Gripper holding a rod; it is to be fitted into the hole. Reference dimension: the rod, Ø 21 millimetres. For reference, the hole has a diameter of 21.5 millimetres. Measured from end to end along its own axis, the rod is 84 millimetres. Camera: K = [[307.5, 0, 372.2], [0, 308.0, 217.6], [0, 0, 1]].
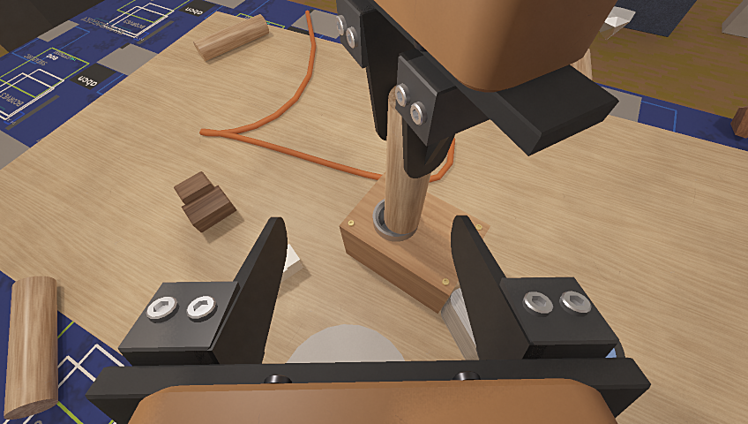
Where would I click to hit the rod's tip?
(401, 218)
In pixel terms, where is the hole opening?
(396, 215)
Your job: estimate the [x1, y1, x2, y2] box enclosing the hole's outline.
[378, 200, 413, 231]
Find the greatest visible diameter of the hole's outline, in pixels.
35 px
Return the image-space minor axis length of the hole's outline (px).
30 px
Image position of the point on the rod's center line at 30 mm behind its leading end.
(405, 188)
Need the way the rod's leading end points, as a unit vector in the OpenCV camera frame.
[0.01, 0.50, 0.86]
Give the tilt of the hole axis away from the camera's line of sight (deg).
31°
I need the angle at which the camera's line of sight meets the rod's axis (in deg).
30°
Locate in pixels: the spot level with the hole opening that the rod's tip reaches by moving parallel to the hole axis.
(401, 222)
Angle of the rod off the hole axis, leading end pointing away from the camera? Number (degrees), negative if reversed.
0
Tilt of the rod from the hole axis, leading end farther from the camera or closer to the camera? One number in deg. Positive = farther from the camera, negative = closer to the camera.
0
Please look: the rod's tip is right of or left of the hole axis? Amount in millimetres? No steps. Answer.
Right, 3.6 mm
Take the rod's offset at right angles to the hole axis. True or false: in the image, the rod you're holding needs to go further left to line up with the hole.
True
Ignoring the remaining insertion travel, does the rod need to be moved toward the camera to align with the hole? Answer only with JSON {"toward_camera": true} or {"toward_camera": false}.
{"toward_camera": false}
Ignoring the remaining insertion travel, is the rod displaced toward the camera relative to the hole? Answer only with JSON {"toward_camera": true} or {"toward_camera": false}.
{"toward_camera": true}
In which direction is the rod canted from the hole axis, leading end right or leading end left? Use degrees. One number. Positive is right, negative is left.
-1
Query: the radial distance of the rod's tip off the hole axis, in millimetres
5.5 mm
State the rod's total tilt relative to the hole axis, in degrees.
1°
